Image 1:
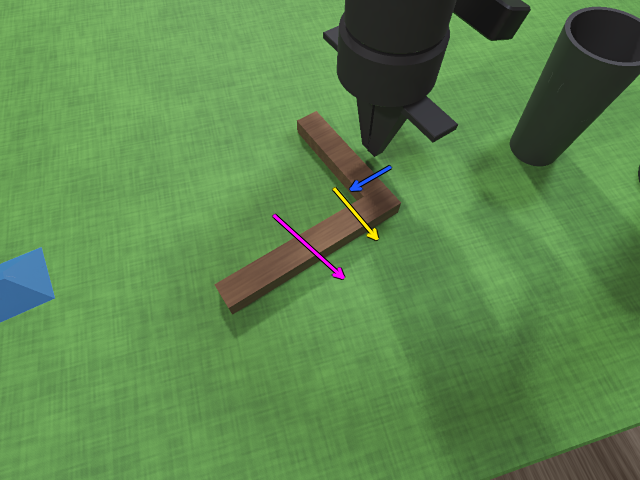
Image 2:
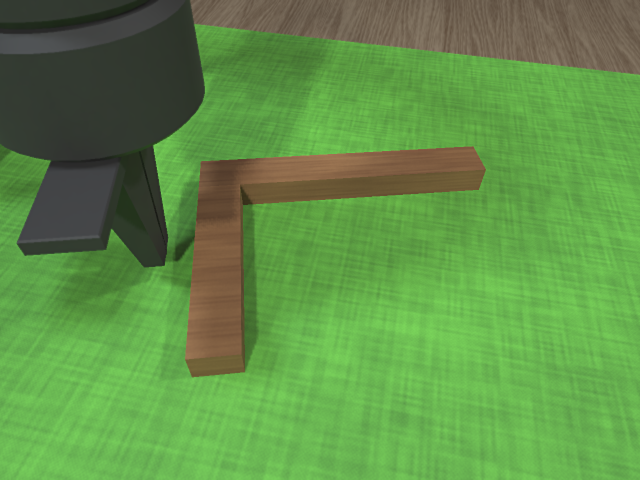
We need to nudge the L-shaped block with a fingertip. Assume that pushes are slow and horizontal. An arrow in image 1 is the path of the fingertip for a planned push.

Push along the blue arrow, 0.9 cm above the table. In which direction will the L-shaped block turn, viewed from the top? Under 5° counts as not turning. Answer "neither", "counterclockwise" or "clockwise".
neither
